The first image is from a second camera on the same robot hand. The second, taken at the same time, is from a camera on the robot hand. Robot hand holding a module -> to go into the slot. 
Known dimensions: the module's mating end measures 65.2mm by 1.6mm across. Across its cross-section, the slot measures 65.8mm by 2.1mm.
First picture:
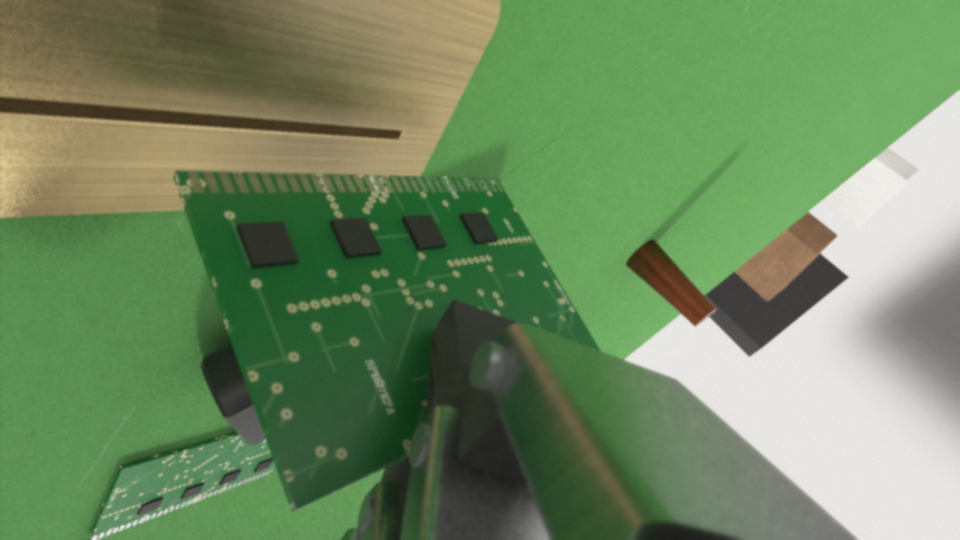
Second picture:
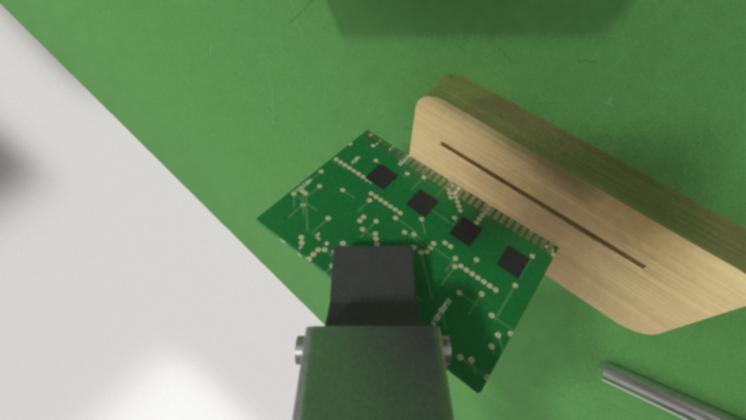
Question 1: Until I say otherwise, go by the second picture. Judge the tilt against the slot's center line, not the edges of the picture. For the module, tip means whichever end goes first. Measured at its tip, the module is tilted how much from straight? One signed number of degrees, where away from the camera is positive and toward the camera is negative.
+11°
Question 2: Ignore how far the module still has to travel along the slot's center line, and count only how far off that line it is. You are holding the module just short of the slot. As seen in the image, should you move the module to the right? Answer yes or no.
Yes
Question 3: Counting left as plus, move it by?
-20.5 mm
